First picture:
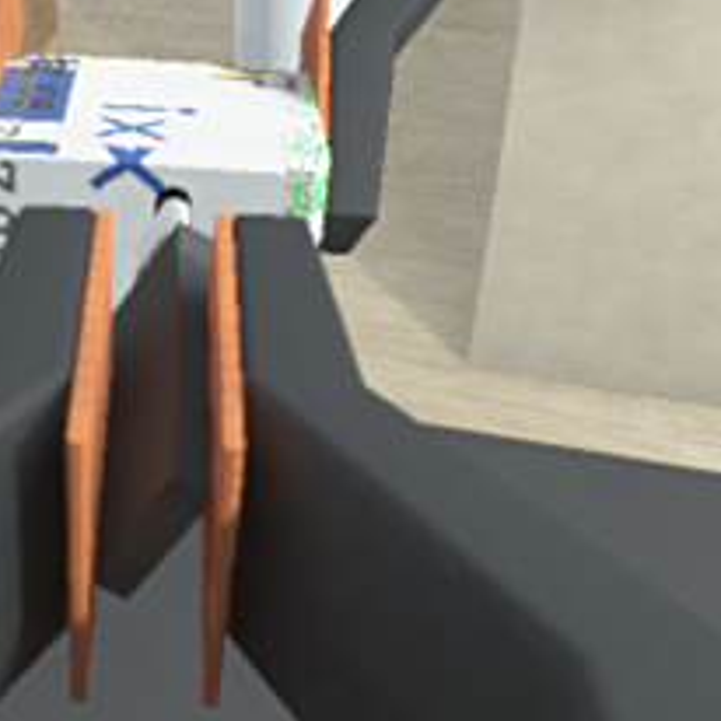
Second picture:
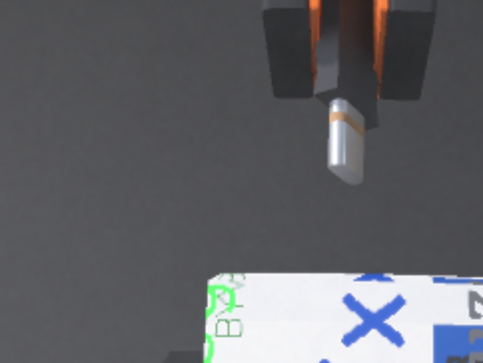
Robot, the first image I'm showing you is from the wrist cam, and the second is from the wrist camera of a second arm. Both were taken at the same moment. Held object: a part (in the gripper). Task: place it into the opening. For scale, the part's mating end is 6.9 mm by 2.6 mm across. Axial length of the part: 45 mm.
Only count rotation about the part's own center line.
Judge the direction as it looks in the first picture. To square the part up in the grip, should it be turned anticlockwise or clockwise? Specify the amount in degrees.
anticlockwise, 30°

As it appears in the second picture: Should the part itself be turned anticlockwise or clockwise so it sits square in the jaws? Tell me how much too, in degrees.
clockwise, 30°

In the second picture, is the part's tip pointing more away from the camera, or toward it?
toward
